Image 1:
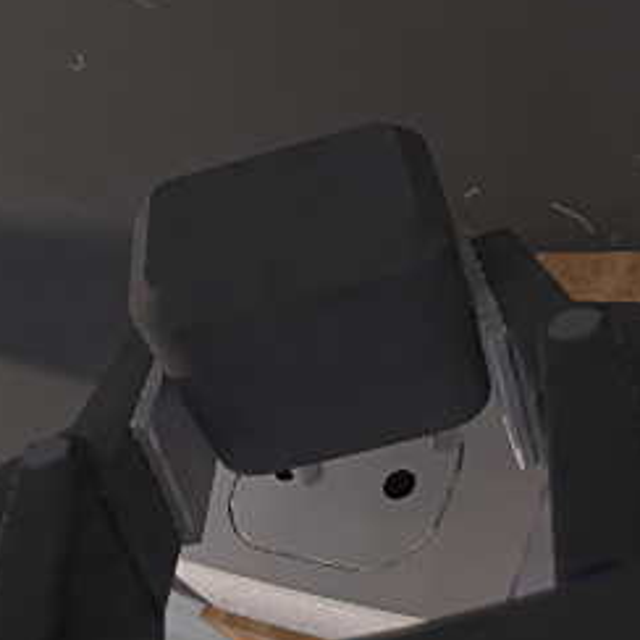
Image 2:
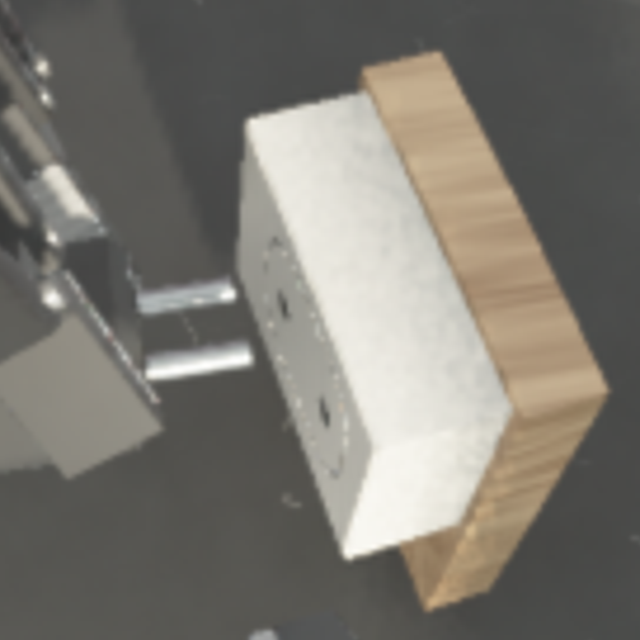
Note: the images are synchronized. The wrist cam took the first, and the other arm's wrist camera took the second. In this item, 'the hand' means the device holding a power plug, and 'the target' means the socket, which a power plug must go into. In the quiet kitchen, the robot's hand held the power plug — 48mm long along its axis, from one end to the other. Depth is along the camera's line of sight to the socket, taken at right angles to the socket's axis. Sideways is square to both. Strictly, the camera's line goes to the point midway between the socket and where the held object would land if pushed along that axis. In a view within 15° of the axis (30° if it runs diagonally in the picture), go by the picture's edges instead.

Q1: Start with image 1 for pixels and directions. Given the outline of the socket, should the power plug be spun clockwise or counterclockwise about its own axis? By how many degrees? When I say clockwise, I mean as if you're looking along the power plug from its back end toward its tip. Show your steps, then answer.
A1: Across its tip, its midline runs from x=297, y=478 to x=462, y=436
Matched to the socket, that would run from x=304, y=442 to x=459, y=474
So it's rolled about 30° counterclockwise
So: 30° clockwise
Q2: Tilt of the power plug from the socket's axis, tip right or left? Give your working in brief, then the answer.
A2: Tip at x=379, y=458
30 mm back along its center line: x=320, y=318
If it were straight, that would be at x=282, y=324
The difference has a component of 33.9 px right
At about 8.76 px/mm, that's 33.9 / 8.76 = 3.9 mm
Its back end leans asin(3.9 / 30) = 7° that way, so its tip points left
So: left
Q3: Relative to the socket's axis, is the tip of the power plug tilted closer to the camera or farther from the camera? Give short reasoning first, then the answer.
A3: Tip at x=379, y=458
30 mm back along its center line: x=320, y=318
If it were straight, that would be at x=282, y=324
The difference has a component of 14.5 px closer to the camera
At about 5.82 px/mm, that's 14.5 / 5.82 = 2.5 mm
Its back end leans asin(2.5 / 30) = 5° that way, so its tip points farther from the camera
So: farther
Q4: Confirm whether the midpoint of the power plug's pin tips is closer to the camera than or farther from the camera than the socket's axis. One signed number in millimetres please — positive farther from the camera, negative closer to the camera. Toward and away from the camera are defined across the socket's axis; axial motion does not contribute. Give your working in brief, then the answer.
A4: Image 1: tip at x=379, y=458, socket at x=341, y=476
Image 2: tip at x=242, y=320, socket at x=303, y=357
Let g be the gap along the axis, d the offset away from image 1's camera, and s the offset to the right in image 1
s ≈ 5.7 mm
In image 1 it looks -1.2 mm out along the axis: 0.64 g + 0.77 d - 0.02 s = -1.2
In image 2 it looks 7.6 mm out along the axis: 0.98 g + 0.04 d + 0.21 s = 7.6
Solving: g = 6.8 mm, d = -7.1 mm
So: -7.1
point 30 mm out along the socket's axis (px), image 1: x=247, y=355
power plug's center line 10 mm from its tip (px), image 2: x=178, y=330
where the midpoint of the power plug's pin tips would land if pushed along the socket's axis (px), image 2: x=284, y=308
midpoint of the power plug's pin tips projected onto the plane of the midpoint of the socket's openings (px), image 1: x=397, y=482
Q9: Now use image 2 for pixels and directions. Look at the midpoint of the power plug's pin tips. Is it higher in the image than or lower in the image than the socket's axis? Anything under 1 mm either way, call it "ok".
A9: higher
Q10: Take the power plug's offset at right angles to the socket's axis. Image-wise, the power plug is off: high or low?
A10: High
